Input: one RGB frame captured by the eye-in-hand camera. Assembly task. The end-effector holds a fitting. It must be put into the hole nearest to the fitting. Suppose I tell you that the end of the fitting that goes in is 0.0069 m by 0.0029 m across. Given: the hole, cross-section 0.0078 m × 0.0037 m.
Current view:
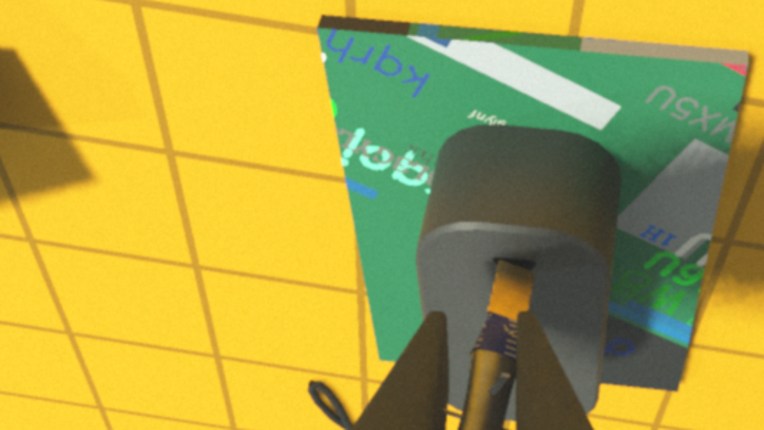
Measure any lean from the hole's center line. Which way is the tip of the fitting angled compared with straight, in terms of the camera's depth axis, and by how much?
Toward the camera, 2.3°

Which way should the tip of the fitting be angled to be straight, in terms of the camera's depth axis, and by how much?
Away from the camera, 2.3°

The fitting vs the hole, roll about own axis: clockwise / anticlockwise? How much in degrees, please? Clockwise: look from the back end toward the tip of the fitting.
22.2 degrees clockwise

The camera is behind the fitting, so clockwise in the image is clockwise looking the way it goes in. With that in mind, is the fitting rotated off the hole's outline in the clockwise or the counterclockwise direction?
It's rotated off in the clockwise direction.

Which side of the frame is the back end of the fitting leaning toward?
Left

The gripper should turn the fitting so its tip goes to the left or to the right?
So the tip goes to the left.

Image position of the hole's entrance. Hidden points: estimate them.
x=514, y=265

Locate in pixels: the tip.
x=514, y=270

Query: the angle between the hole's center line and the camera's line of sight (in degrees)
52.3

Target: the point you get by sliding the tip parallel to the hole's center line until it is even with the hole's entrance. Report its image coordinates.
x=515, y=265
